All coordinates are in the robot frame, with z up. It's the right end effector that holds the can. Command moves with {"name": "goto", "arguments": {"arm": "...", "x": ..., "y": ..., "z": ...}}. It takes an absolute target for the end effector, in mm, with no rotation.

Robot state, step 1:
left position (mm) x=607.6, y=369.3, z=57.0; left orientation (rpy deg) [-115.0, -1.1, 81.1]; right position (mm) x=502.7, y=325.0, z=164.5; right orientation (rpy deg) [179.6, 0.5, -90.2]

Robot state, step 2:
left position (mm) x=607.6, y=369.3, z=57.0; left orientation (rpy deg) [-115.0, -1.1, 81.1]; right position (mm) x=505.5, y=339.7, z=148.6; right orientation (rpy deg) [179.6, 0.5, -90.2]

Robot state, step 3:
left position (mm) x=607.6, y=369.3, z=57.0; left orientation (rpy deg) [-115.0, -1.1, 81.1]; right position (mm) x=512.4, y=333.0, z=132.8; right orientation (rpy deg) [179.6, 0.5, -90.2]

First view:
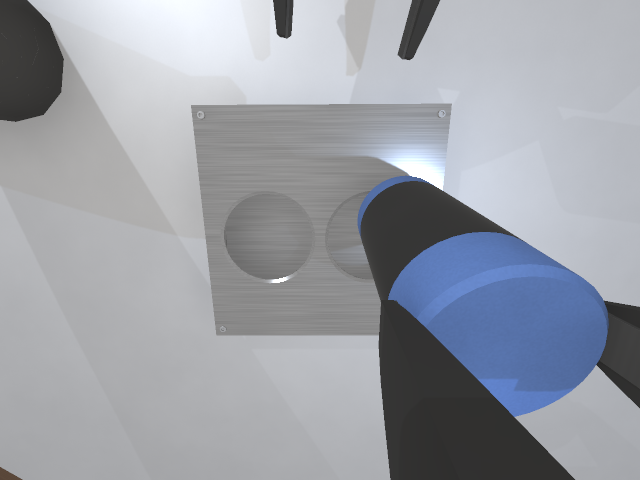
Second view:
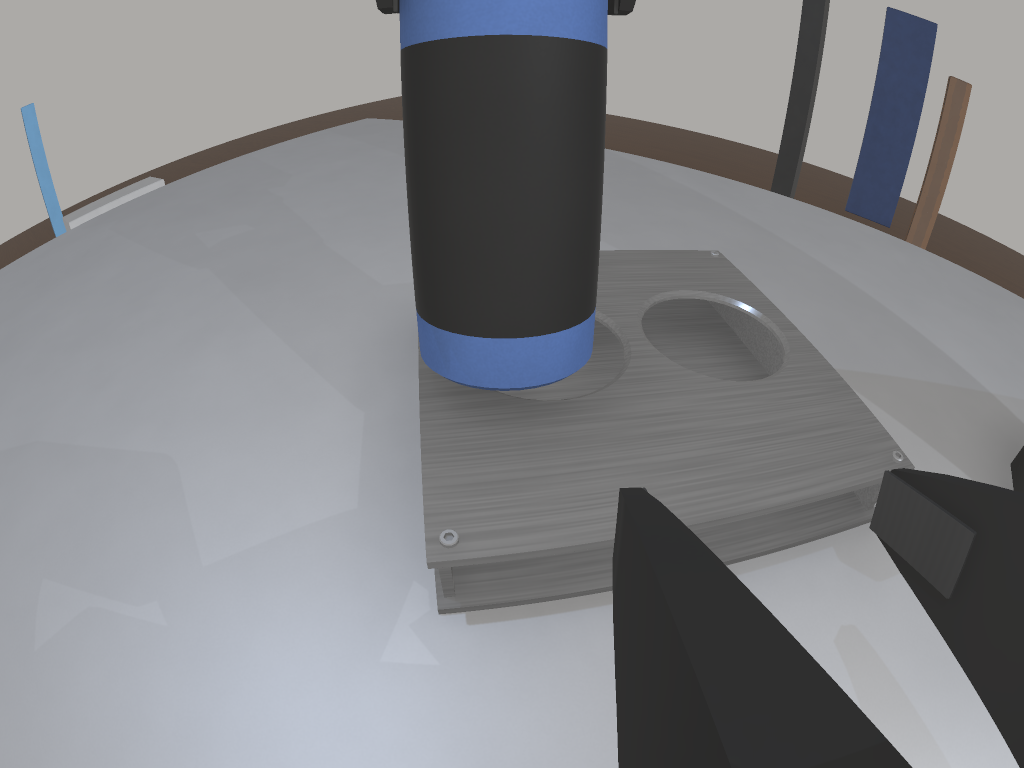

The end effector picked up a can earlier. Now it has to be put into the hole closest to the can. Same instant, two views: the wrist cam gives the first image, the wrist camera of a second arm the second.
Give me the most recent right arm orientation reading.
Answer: [179.6, 0.5, -90.2]
